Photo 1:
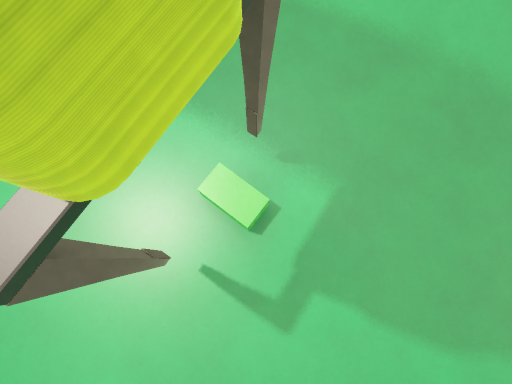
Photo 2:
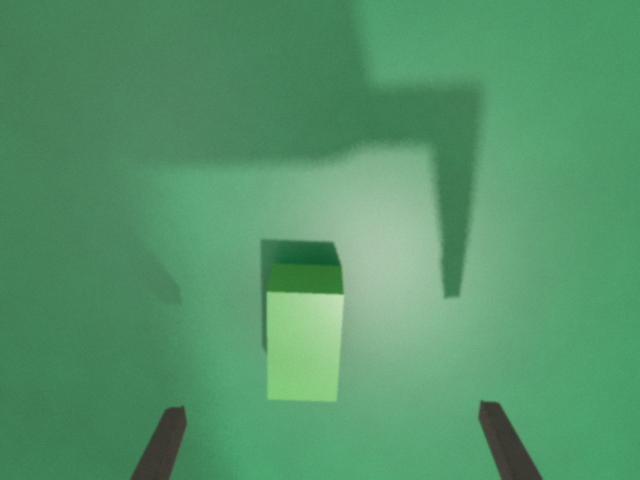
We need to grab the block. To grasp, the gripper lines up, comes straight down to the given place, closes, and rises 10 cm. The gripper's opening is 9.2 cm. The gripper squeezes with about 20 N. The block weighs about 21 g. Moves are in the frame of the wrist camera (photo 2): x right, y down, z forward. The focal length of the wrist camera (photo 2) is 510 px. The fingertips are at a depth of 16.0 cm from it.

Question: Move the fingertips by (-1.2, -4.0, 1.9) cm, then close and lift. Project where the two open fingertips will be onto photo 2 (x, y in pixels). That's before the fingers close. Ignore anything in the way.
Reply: (165, 281) and (426, 275)

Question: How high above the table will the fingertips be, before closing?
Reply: 0.7 cm

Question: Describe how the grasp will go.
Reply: It's held firmly, and lifts cleanly.

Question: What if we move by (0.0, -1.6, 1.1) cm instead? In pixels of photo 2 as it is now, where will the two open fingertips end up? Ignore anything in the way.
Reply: (194, 356) and (469, 351)

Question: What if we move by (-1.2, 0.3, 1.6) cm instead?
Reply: (163, 407) and (429, 402)

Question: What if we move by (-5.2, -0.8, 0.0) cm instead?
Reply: (19, 389) and (311, 383)

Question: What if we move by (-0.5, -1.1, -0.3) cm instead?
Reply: (166, 383) and (465, 377)

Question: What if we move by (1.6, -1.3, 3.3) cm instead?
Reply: (251, 349) and (494, 345)
